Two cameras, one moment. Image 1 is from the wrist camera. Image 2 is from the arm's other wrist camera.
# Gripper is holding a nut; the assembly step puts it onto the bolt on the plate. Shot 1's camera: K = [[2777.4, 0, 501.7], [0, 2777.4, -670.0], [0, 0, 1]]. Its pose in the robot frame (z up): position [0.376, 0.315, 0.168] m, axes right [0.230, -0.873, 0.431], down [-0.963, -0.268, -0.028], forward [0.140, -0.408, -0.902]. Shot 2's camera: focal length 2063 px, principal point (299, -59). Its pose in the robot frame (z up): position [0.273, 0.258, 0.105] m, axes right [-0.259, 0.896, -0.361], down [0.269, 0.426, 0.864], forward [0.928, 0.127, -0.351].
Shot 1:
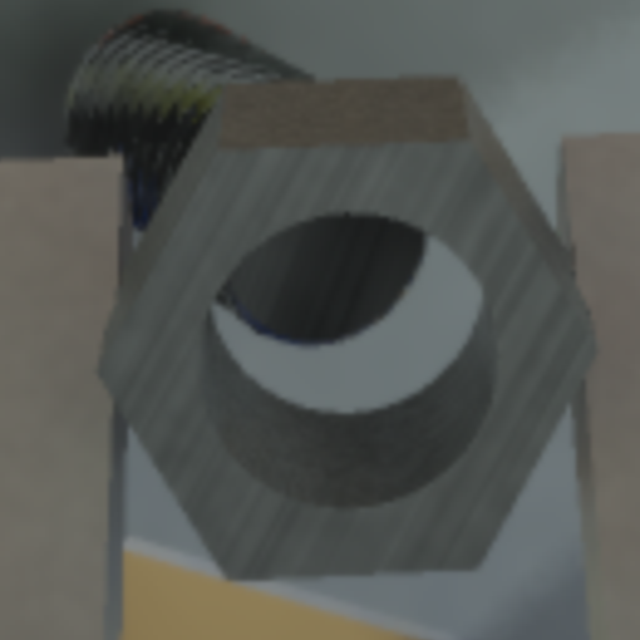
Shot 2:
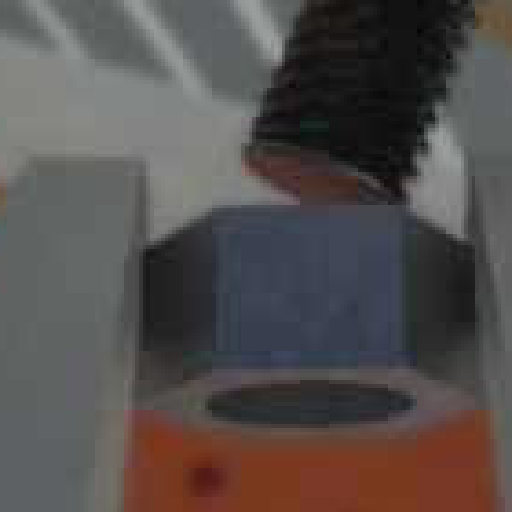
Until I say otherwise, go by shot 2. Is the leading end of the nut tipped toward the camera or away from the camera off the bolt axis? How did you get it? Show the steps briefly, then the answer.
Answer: If it were straight, the nut would be seen about 77° from end-on
It's seen about 73° from end-on
Its rear end leans 77 - 73 = 4° toward the camera, so its leading end points away from the camera
Final answer: Away
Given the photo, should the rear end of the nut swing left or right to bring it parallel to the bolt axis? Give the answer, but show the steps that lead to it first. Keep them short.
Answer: Leading end at (307, 247)
10 mm back along its center line: (310, 483)
If it were straight, that would be at (220, 468)
The difference has a component of 89.1 px right
At about 24.39 px/mm, that's 89.1 / 24.39 = 3.7 mm
Its rear end leans asin(3.7 / 10) = 22° that way, so its leading end points left
Final answer: Left
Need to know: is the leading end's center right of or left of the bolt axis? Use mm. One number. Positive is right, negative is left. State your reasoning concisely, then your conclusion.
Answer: Leading end at (307, 247), bolt at (319, 189)
Gap along the axis ≈ 2.8 mm
Pushed straight on, it lands at (330, 188)
Its miss has a component of 9.7 px right
Scale that way ≈ 22.95 px/mm
Offset = 9.7 / 22.95 = 0.4 mm
Final answer: 0.4
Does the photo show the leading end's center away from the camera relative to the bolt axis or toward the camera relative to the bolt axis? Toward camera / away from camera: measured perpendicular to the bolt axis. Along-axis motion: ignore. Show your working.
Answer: Shot 2: leading end at (307, 247), bolt at (319, 189)
Shot 1: leading end at (346, 276), bolt at (328, 229)
Let g be the gap along the axis, d the offset away from shot 2's camera, and s the offset to the right in shot 2
s ≈ 0.4 mm
In shot 2 it looks 2.5 mm out along the axis: 0.97 g + 0.25 d = 2.5
In shot 1 it looks 0.8 mm across the axis (down is positive): -0.83 d + 0.56 s = 0.8
Solving: g = 2.8 mm, d = -0.7 mm
Final answer: Toward
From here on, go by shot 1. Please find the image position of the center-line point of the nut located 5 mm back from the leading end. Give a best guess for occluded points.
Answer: (348, 337)
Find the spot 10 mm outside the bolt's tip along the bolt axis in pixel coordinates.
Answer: (454, 318)
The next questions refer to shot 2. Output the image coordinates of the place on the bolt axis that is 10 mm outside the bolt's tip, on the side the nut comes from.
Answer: (234, 404)
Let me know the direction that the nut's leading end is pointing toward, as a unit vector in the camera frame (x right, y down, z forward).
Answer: [-0.01, -0.91, 0.42]
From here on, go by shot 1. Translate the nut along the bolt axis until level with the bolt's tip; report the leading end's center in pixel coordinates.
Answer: (314, 252)
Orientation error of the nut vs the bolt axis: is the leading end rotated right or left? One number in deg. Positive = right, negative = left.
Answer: 22
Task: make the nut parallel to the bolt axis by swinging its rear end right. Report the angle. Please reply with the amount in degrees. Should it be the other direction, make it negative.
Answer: 22
